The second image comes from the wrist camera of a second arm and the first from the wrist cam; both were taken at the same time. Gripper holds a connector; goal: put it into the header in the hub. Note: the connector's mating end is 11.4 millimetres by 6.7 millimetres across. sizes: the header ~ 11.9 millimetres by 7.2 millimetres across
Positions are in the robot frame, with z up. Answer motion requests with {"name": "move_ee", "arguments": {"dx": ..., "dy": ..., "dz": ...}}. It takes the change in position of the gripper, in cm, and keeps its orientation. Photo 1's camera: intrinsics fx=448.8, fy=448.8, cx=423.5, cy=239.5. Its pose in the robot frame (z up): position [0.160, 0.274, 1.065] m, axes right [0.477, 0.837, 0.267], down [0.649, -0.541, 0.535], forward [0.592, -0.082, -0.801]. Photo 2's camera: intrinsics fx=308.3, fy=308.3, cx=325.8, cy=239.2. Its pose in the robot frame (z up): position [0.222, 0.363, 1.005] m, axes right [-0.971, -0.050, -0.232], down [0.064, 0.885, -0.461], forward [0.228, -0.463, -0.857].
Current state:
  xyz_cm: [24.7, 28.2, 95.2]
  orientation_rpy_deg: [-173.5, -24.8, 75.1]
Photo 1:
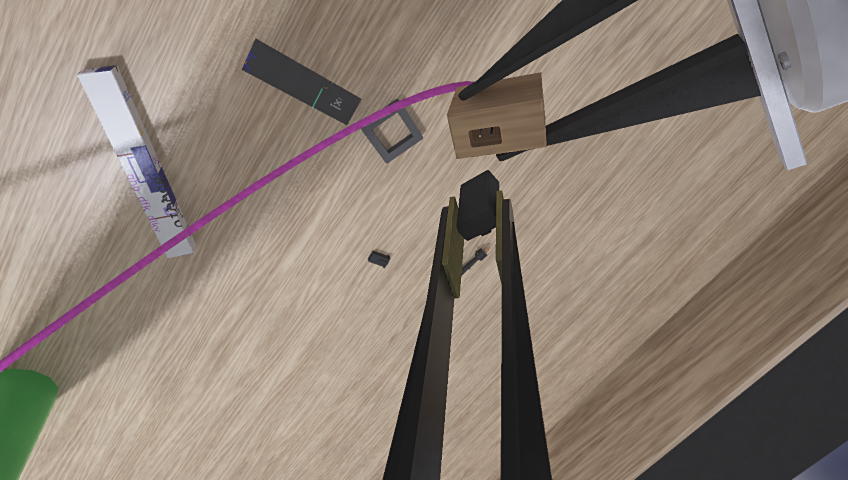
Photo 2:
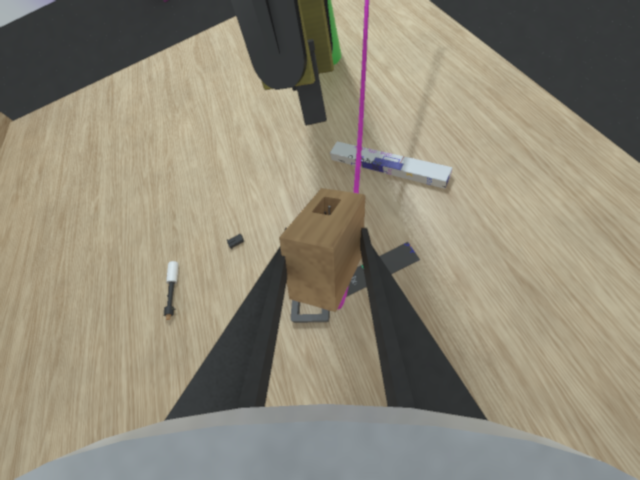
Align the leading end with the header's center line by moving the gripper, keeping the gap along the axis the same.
{"name": "move_ee", "arguments": {"dx": -0.2, "dy": 0.0, "dz": 0.0}}
